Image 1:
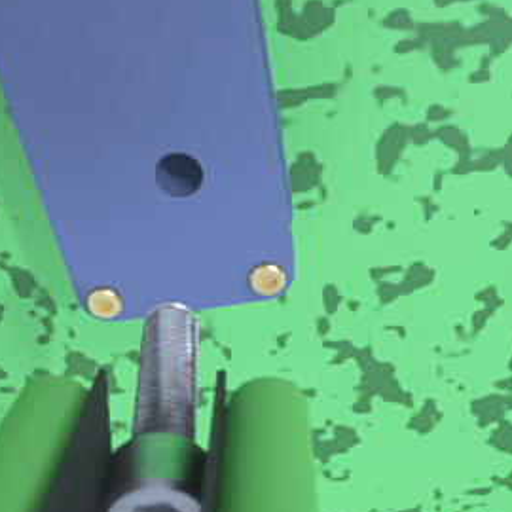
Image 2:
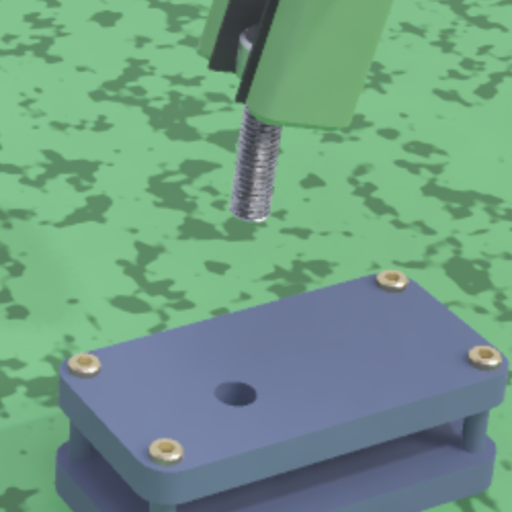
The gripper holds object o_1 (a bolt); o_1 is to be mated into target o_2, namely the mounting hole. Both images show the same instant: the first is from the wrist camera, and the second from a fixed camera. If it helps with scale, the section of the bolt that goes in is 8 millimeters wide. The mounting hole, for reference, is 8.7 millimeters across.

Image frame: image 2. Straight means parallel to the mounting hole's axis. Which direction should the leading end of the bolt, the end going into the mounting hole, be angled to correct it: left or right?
right

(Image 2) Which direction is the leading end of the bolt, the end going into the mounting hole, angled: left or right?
left

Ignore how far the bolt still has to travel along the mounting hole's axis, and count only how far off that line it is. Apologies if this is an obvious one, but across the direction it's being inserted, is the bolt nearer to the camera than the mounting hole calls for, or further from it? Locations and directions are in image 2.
nearer

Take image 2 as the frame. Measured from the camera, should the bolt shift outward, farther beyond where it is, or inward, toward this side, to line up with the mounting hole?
Outward

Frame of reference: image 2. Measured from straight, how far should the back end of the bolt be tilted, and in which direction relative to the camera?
2°, away from the camera

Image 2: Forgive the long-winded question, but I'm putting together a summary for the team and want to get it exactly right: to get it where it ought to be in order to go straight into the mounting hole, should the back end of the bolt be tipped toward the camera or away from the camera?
Away

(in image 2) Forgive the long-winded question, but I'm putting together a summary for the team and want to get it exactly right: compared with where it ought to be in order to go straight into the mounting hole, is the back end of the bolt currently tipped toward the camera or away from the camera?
Toward
